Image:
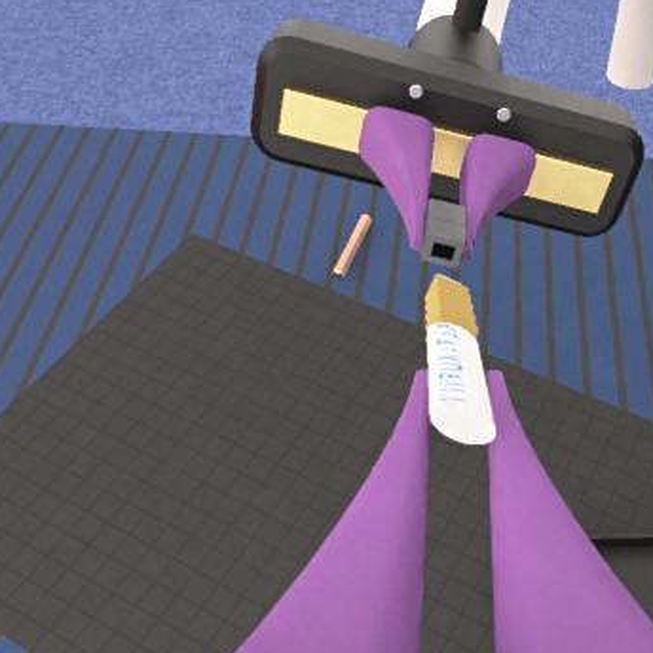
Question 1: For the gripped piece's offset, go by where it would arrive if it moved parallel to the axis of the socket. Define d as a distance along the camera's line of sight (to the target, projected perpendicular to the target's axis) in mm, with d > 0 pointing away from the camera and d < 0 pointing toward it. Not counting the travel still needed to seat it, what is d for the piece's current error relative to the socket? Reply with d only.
-3.4
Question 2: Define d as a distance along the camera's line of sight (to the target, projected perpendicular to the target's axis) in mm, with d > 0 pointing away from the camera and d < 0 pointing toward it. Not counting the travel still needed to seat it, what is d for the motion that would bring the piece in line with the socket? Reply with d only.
3.4
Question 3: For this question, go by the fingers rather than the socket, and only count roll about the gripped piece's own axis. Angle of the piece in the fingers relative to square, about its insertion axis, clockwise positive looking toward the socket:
+25.0°
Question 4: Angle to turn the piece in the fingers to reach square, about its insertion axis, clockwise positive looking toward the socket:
-25.0°
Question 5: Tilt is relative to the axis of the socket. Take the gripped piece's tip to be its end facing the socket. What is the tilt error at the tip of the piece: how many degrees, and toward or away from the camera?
16.9° away from the camera
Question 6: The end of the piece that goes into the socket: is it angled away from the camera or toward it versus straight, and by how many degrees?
Away from the camera, 16.9°
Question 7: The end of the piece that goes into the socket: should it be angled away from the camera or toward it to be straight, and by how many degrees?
Toward the camera, 16.9°
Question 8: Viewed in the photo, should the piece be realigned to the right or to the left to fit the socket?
Left
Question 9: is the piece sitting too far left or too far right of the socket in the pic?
too far right
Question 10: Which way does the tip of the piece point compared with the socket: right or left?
Left
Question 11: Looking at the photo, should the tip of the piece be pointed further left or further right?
It should be pointed further right.
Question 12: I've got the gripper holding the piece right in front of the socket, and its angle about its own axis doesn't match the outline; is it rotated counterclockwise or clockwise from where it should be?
It's rotated 10.8° clockwise from where it should be.
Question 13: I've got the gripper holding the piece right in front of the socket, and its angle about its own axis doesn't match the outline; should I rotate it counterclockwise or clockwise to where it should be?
Rotate it 10.8° counterclockwise.
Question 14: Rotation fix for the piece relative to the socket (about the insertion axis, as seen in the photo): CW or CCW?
CCW
